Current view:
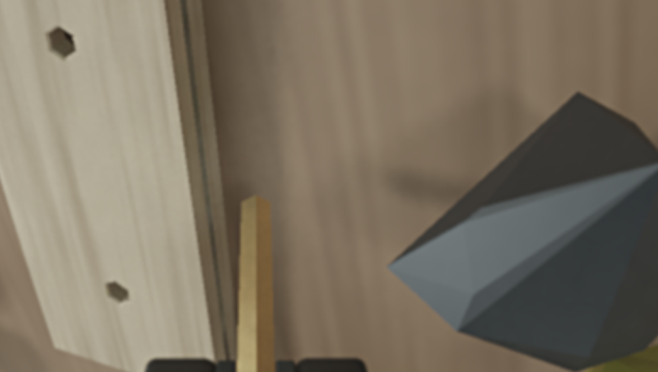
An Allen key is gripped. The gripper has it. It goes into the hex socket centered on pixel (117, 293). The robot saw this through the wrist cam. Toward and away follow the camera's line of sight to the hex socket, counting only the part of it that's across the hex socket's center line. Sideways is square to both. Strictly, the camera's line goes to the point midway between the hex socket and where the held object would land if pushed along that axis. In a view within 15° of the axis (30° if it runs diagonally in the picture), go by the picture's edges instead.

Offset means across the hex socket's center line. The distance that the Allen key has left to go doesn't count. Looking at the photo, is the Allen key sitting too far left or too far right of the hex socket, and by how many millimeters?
Too far right, 7.0 mm
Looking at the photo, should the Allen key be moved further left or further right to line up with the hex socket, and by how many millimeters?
Further left, 7.0 mm
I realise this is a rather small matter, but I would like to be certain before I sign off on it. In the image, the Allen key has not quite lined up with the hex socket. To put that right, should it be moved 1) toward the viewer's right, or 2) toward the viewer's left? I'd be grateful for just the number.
2
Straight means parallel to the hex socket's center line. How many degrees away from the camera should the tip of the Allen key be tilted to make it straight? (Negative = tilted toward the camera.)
-19°
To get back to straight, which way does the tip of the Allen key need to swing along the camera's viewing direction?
Toward the camera
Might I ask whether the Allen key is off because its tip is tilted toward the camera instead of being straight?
No
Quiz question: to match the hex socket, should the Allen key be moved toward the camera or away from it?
Away from it
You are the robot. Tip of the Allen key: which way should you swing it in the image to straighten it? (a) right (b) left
a
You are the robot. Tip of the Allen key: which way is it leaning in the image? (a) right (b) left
b
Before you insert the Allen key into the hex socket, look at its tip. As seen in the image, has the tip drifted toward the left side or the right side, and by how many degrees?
The left side, 18 degrees
